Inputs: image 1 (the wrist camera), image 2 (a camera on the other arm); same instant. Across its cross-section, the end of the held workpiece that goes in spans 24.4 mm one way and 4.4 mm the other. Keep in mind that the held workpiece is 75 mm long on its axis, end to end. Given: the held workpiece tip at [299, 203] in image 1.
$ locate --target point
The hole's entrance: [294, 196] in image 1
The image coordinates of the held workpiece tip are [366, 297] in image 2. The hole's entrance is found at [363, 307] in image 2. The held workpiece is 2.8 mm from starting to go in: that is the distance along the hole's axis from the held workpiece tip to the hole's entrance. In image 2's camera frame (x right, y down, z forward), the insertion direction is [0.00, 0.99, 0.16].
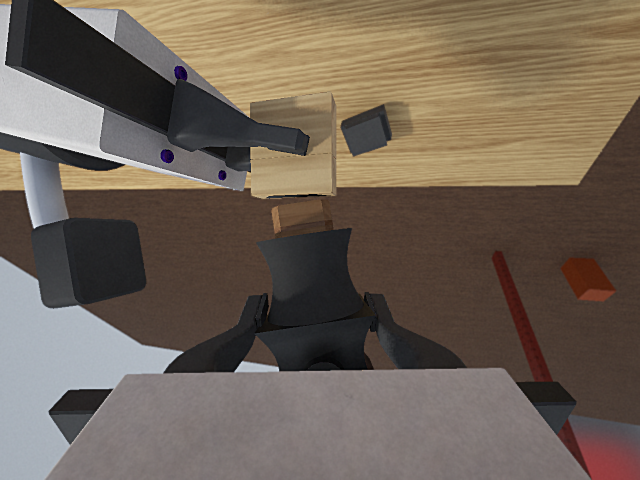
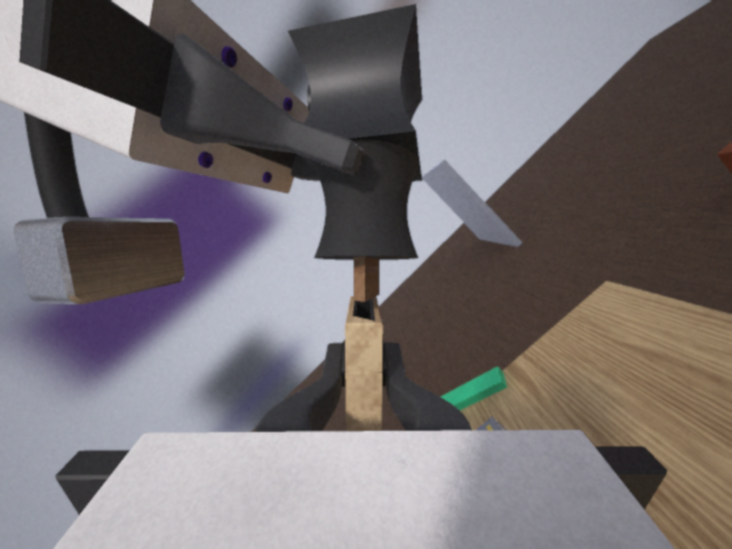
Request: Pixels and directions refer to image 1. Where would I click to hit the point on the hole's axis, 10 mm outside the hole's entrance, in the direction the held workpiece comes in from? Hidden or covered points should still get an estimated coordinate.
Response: [294, 220]
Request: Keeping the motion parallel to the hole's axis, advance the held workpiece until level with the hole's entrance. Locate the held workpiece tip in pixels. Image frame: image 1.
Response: [299, 196]
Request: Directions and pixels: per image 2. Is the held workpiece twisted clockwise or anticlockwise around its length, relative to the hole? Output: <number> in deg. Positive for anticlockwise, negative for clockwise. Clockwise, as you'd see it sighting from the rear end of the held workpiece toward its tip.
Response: -14
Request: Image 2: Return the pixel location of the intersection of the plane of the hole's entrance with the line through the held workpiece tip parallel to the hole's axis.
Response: [366, 305]
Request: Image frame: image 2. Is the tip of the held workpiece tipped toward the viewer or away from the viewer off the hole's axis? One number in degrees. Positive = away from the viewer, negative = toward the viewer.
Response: -8
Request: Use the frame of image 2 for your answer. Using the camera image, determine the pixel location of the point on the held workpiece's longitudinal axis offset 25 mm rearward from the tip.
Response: [366, 223]
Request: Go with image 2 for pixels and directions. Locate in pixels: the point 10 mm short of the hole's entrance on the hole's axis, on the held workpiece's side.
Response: [363, 277]
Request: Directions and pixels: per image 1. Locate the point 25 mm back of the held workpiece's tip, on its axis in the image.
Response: [308, 264]
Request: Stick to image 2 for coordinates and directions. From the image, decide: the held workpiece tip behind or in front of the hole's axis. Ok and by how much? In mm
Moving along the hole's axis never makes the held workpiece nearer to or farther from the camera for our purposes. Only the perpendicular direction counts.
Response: behind, 1.8 mm
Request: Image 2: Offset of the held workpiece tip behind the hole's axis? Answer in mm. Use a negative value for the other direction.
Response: 1.8
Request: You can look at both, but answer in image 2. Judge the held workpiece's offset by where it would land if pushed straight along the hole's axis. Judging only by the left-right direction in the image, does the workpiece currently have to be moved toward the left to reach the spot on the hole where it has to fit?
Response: Yes
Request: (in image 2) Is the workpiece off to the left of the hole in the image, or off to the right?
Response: It's off to the right.
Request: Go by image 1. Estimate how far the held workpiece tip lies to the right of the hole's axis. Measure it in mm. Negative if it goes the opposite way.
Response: 2.1
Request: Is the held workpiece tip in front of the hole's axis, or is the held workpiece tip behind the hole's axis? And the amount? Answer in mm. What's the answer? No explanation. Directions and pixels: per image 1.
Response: behind, 0.5 mm
